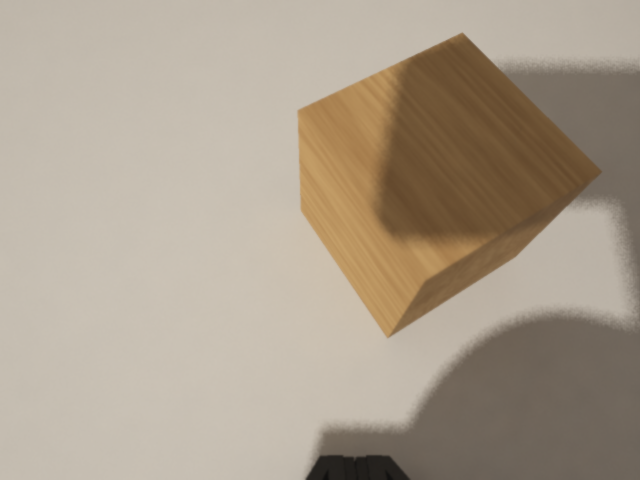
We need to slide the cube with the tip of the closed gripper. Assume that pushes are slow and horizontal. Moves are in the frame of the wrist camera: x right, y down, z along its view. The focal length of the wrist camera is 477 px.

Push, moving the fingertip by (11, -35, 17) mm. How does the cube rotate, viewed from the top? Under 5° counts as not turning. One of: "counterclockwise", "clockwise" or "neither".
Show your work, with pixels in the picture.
The push goes from (354, 463) to (391, 293).
In the picture, it goes mostly up.
The center of mass is at (422, 194). Projected to the push's height, it's at (409, 226).
The push's line passes through the center of mass.
Pushing up, through the center of mass, slides it with almost no turn.
Answer: neither

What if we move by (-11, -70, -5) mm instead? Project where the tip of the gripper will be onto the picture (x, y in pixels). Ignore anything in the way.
(302, 139)
